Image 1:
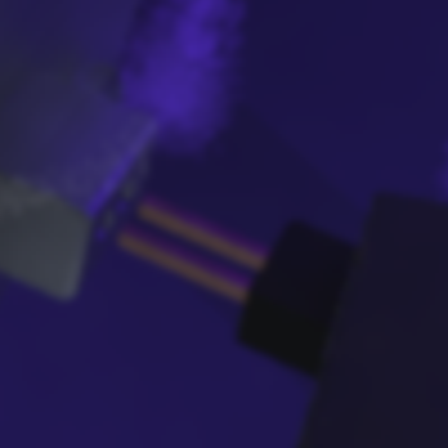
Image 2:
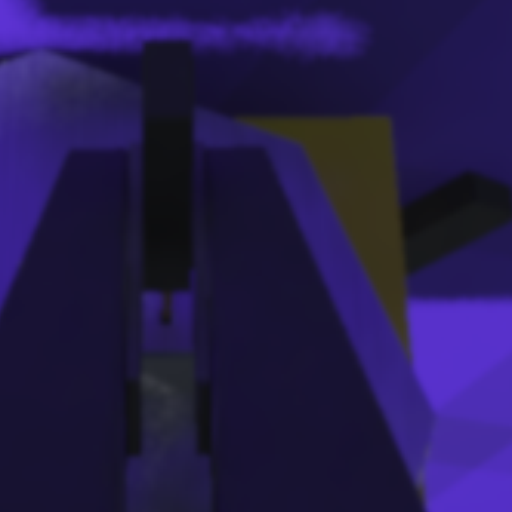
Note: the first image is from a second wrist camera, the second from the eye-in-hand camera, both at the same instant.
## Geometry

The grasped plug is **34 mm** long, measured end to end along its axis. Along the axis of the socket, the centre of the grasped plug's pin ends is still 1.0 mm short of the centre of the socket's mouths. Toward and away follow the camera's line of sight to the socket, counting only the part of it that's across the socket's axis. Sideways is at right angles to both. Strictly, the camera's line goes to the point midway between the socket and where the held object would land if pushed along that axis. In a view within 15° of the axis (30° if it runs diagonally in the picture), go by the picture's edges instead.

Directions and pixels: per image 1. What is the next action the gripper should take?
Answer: It's lined up and straight, so push it straight in.
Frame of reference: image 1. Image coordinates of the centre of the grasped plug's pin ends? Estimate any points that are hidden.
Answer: (132, 219)
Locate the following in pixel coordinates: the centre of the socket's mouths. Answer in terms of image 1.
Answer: (115, 210)
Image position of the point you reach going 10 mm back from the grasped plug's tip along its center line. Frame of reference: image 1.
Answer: (306, 298)
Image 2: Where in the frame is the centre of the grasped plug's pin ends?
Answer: (166, 297)
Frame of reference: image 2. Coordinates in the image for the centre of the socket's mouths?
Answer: (167, 301)
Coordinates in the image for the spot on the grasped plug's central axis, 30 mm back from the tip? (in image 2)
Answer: (167, 109)
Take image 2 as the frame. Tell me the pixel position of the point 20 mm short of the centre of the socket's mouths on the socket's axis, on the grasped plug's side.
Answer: (166, 183)
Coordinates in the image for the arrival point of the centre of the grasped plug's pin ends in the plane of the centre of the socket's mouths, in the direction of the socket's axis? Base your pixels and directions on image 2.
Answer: (166, 302)
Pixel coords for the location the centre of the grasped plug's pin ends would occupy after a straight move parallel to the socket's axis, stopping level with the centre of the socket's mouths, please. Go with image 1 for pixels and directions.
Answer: (115, 211)
